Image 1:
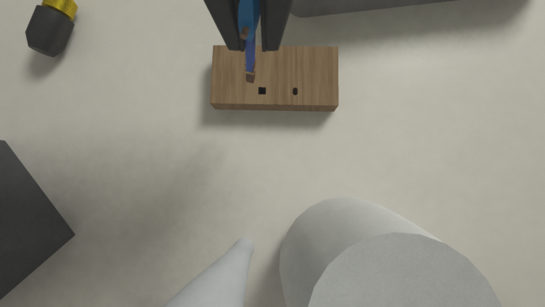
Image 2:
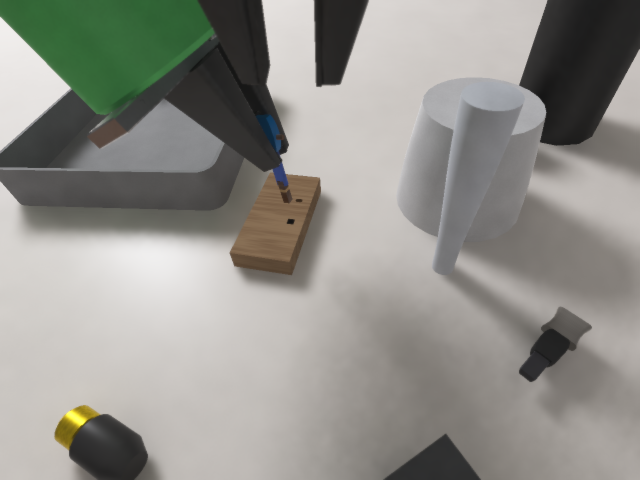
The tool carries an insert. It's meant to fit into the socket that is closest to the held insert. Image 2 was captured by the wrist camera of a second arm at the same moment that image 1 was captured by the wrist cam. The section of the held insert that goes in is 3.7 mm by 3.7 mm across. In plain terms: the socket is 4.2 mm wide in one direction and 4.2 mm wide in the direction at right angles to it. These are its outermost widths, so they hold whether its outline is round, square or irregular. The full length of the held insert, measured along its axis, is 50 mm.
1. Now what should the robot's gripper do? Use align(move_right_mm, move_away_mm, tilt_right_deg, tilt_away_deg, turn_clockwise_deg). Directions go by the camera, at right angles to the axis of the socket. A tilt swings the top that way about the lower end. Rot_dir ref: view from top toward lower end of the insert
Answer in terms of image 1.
align(4.6, 1.1, -8, -8, -12)
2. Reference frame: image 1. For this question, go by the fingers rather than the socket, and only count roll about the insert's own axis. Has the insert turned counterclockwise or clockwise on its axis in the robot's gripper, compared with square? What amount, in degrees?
Hard to tell from this view: somewhere between 24° clockwise and 14° counterclockwise. A closer look or another angle would help.
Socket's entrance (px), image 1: (262, 90)
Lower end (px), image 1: (250, 79)
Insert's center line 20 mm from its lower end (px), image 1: (250, 52)
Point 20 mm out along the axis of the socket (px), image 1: (259, 76)
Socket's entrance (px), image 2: (290, 221)
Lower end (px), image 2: (288, 201)
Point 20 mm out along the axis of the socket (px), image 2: (286, 196)
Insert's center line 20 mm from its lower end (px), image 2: (278, 170)
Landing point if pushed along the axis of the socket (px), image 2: (292, 226)
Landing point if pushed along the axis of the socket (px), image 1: (254, 94)
